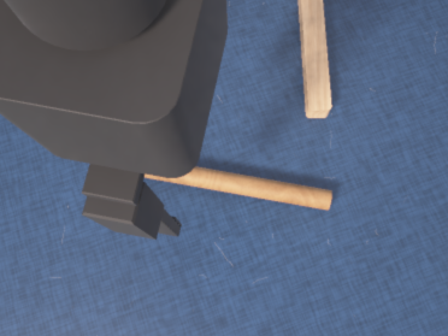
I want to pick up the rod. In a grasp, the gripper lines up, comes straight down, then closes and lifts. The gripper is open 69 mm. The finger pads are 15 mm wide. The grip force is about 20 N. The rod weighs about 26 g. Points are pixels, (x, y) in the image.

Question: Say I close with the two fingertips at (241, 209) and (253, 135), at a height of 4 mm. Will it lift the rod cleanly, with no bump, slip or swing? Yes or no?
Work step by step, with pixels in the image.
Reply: Way in: clear.
The fingers overlap it by 13 mm from their tips.
Width at the pads: 17 mm
Once gripped, the pads press on it head-on.
Weight: about 26 g
Center of mass: (225, 181), 18 mm horizontally from the middle of where it's gripped
The pads can hold that.
Answer: Yes
